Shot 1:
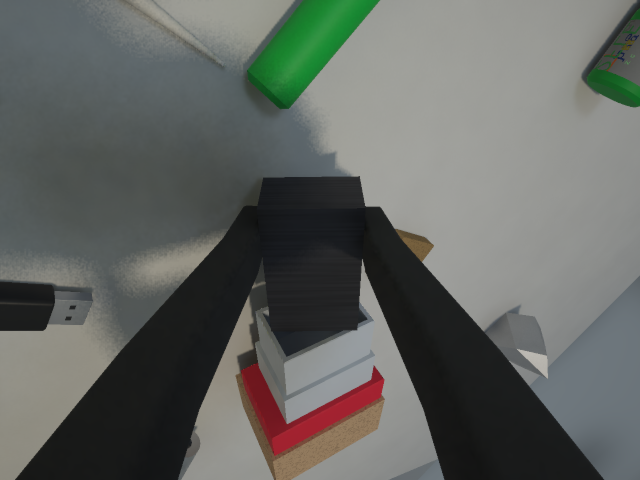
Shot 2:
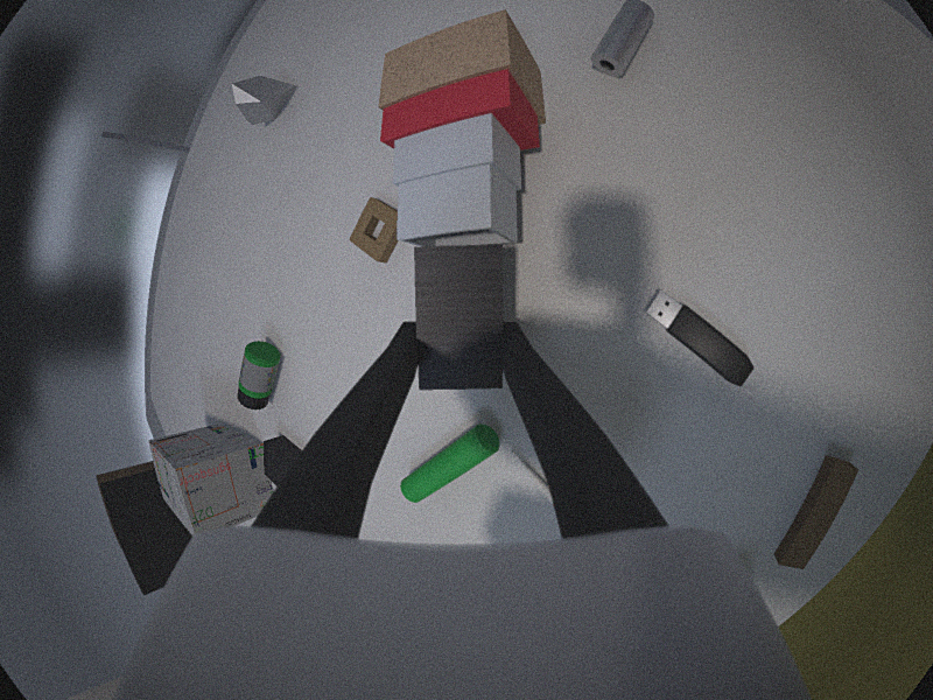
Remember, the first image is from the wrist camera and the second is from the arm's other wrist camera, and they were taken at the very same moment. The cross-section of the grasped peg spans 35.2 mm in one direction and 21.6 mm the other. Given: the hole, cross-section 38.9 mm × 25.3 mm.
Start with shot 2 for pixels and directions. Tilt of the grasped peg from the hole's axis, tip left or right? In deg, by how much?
1° left

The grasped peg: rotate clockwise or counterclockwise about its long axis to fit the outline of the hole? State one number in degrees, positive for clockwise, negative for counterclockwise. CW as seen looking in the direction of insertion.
-28

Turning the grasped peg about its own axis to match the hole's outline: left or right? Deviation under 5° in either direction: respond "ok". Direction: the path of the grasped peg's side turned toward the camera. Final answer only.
Left

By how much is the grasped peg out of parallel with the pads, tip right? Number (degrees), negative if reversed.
-1

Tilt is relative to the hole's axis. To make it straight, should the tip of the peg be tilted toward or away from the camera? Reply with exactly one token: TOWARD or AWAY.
AWAY

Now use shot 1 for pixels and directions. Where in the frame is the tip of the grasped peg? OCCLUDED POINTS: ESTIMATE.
(314, 311)

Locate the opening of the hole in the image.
(314, 315)

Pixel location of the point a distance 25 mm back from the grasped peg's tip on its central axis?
(313, 267)

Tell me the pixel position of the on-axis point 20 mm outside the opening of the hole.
(314, 285)

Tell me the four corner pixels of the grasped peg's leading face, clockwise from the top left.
(275, 294), (353, 293), (357, 330), (271, 331)

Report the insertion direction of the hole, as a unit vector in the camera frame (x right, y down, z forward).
[-0.01, 0.74, 0.67]

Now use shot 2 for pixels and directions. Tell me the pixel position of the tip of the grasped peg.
(458, 248)

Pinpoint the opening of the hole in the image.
(458, 240)

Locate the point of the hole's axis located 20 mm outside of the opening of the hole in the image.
(458, 286)

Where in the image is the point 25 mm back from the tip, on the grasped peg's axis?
(459, 305)

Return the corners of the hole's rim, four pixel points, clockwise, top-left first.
(403, 240), (487, 229), (510, 242), (435, 249)

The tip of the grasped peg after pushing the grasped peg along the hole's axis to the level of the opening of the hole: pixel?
(458, 240)

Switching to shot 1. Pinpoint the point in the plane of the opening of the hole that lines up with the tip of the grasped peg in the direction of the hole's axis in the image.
(314, 316)
